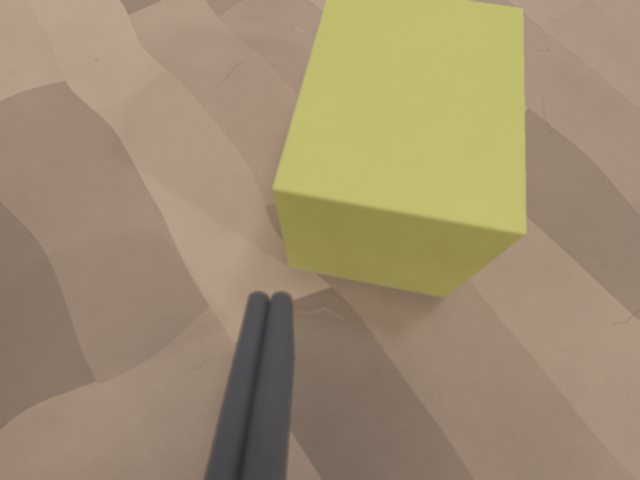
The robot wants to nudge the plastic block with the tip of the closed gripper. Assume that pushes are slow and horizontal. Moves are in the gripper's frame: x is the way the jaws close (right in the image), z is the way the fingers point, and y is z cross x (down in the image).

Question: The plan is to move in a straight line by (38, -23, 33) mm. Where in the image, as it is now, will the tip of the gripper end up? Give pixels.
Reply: (423, 177)

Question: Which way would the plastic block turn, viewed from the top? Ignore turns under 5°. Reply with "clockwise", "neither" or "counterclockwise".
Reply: counterclockwise
